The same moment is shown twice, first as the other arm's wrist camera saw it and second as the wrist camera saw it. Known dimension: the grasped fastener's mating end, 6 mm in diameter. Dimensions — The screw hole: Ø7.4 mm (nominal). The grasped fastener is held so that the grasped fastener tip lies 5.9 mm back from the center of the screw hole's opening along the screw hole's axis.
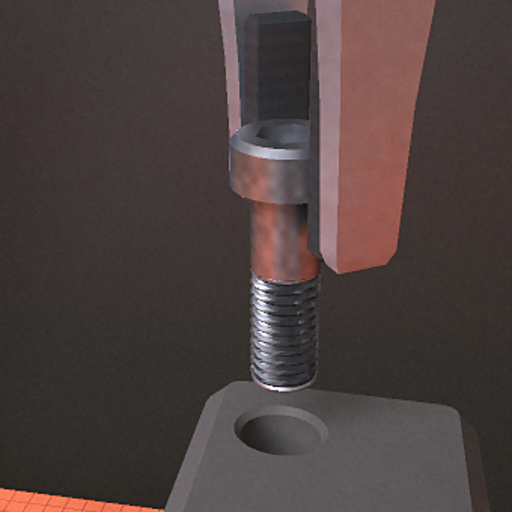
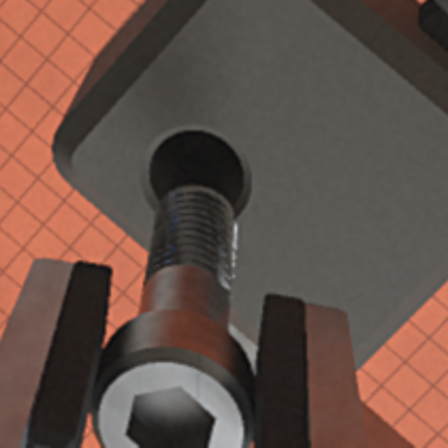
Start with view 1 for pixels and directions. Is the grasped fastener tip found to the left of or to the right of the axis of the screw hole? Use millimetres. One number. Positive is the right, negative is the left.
-0.1
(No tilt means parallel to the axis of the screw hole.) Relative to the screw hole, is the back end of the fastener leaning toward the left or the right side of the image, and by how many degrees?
Toward the left side, 3.1 degrees
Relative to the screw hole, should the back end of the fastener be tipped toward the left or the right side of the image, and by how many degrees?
Toward the right side, 3.1 degrees
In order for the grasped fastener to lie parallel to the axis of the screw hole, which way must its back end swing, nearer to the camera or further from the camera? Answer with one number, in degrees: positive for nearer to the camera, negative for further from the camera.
-4.2
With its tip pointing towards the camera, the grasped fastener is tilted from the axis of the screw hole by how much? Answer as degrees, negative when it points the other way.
-4.2
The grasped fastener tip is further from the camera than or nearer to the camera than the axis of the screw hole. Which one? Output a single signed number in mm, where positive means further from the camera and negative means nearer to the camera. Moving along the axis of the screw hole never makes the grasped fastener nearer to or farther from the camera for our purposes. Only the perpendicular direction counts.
-0.8
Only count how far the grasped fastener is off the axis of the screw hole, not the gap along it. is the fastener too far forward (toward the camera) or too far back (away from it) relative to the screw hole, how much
too far forward, 0.8 mm
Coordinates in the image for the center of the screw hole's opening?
(281, 429)
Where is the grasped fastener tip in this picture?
(284, 375)
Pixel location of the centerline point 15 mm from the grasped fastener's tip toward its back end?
(286, 218)
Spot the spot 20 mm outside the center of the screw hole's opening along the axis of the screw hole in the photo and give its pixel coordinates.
(297, 222)
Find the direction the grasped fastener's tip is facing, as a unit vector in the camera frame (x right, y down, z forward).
[0.00, 0.91, 0.42]
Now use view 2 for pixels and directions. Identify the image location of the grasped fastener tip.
(195, 220)
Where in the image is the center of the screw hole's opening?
(195, 178)
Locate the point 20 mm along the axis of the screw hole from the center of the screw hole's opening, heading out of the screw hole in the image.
(165, 310)
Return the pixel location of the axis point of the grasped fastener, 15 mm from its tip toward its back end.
(180, 347)
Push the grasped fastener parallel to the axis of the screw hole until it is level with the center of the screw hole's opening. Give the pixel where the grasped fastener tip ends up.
(203, 186)
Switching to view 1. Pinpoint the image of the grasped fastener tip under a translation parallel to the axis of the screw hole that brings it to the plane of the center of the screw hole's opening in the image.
(279, 433)
